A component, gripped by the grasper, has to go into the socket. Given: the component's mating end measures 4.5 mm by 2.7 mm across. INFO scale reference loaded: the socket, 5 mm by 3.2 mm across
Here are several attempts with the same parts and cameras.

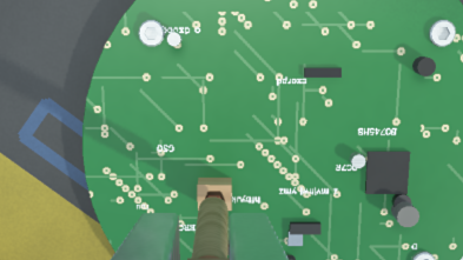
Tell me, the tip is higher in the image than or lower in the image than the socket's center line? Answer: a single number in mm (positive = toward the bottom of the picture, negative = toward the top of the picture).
0.0

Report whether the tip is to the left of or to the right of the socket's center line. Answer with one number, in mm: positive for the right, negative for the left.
-0.1

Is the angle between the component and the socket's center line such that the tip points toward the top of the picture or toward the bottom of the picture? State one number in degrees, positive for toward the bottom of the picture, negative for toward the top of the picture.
0
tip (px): (213, 201)
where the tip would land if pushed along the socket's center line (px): (214, 198)

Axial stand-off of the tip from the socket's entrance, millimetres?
Unclear when looking along the axis: roughly 0 to 18 mm. A look from the side would settle it.

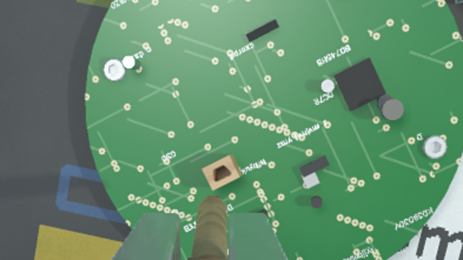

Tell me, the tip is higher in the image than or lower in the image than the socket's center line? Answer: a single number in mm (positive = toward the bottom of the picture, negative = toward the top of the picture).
+5.1

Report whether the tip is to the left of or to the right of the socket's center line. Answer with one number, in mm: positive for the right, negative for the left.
+0.9

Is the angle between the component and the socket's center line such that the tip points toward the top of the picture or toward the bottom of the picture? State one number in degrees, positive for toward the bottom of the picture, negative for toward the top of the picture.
-8
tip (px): (213, 201)
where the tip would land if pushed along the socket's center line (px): (224, 192)

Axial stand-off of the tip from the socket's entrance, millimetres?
Unclear when looking along the axis: roughly 18 to 40 mm. A look from the side would settle it.
